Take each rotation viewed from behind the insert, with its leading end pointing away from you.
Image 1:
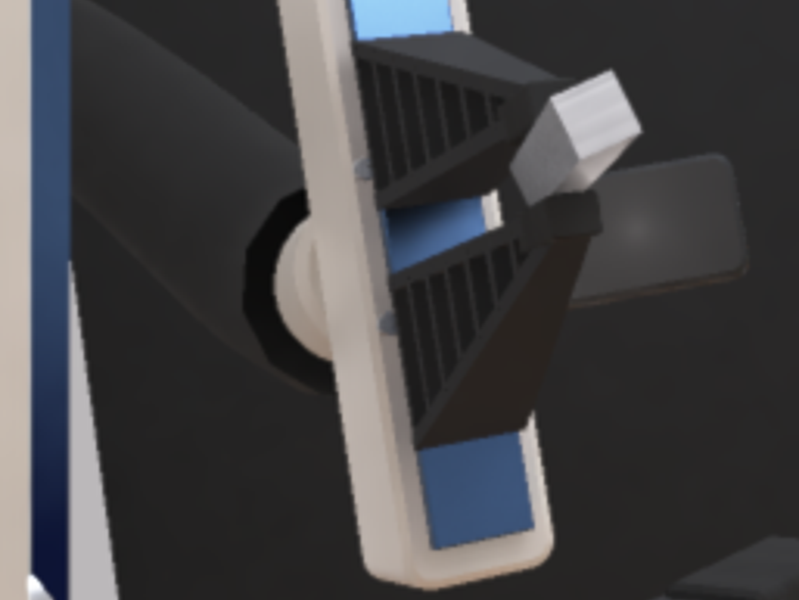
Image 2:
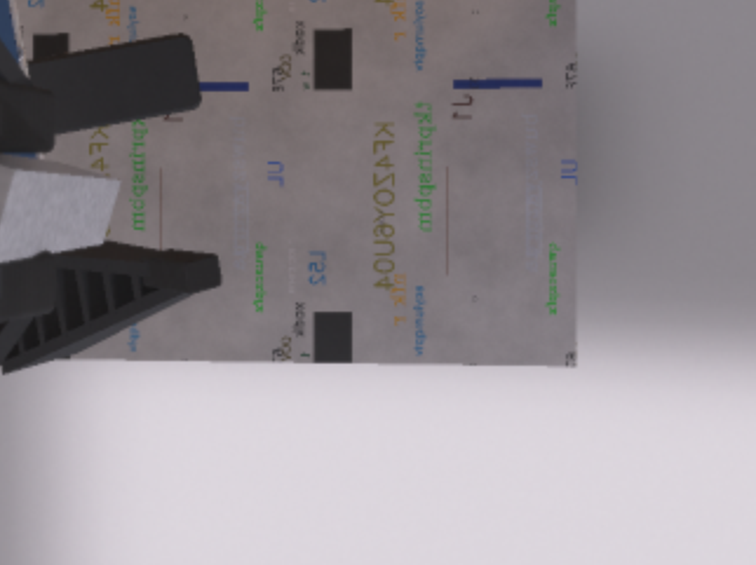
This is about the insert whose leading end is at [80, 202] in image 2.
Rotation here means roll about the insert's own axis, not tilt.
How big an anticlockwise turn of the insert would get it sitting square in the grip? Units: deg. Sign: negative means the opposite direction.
16
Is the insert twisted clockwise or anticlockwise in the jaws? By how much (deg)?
16° clockwise
